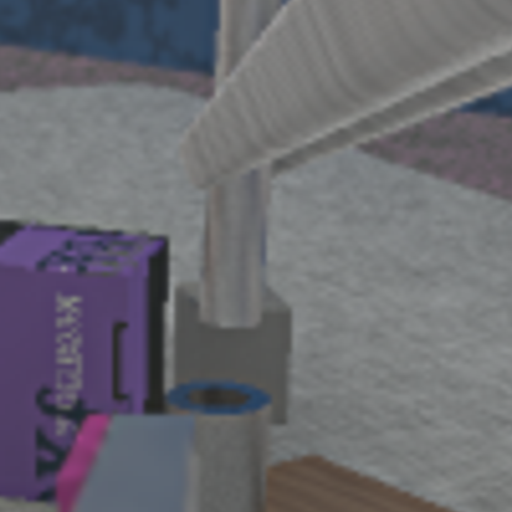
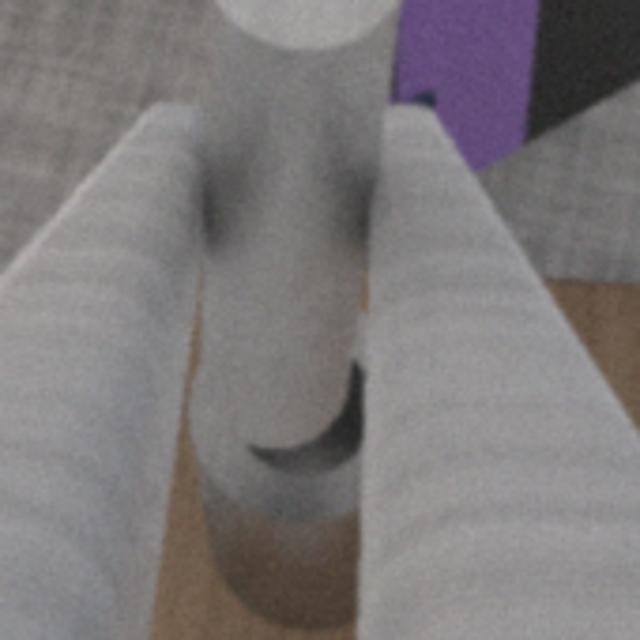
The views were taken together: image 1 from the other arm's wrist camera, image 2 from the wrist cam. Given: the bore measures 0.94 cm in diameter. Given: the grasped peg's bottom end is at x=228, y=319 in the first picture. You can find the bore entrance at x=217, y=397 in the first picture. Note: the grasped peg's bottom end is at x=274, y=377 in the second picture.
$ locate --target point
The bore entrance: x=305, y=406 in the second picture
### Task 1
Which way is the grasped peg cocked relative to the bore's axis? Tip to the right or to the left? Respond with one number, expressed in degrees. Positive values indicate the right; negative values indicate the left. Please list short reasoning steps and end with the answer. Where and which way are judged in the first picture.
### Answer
Tip at x=228, y=319
30 mm back along its center line: x=245, y=111
If it were straight, that would be at x=236, y=112
The difference has a component of 9.3 px to the right
At about 7.19 px/mm, that's 9.3 / 7.19 = 1.3 mm
Its back end leans asin(1.3 / 30) = 2° that way, so its tip points to the left
Answer: -2

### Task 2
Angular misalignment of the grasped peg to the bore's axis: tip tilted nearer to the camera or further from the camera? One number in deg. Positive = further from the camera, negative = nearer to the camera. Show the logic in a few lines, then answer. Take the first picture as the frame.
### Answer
If it were straight, the grasped peg would be seen about 74° from end-on
It's seen about 76° from end-on
Its back end leans 76 - 74 = 2° further from the camera, so its tip points nearer to the camera
Answer: -2

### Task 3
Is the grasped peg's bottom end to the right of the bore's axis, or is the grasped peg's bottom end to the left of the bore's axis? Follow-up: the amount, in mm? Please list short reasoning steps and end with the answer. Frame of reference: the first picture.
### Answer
Tip at x=228, y=319, bore at x=217, y=397
Gap along the axis ≈ 13.0 mm
Pushed straight in, it lands at x=225, y=404
Its miss has a component of 8.0 px to the right
Scale that way ≈ 6.8 px/mm
Offset = 8.0 / 6.8 = 1.2 mm
Answer: 1.2 mm right

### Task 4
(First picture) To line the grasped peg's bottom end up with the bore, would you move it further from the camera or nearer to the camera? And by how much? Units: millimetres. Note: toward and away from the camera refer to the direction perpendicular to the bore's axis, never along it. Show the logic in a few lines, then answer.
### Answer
The first picture: tip at x=228, y=319, bore at x=217, y=397
The second picture: tip at x=274, y=377, bore at x=305, y=406
Let g be the gap along the axis, d the offset away from the first picture's camera, and s the offset to the right in the first picture
s ≈ 1.2 mm
In the first picture it looks 11.3 mm out along the axis: 0.95 g + 0.32 d = 11.3
In the second picture it looks -1.8 mm across the axis (right is positive): 0.77 d + 0.64 s = -1.8
Solving: g = 13.0 mm, d = -3.3 mm
Answer: 3.3 mm further

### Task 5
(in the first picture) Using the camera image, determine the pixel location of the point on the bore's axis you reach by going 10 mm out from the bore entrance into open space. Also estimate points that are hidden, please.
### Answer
x=220, y=332

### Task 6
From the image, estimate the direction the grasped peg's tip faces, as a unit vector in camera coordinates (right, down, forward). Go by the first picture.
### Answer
[-0.10, 0.94, 0.32]

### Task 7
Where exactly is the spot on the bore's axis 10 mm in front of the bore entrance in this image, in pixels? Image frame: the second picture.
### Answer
x=301, y=348

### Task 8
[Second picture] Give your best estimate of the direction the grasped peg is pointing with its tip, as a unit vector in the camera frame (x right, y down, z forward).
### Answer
[-0.05, 0.58, 0.81]

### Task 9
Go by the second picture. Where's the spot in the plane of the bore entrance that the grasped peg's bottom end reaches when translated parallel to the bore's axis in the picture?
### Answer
x=281, y=452
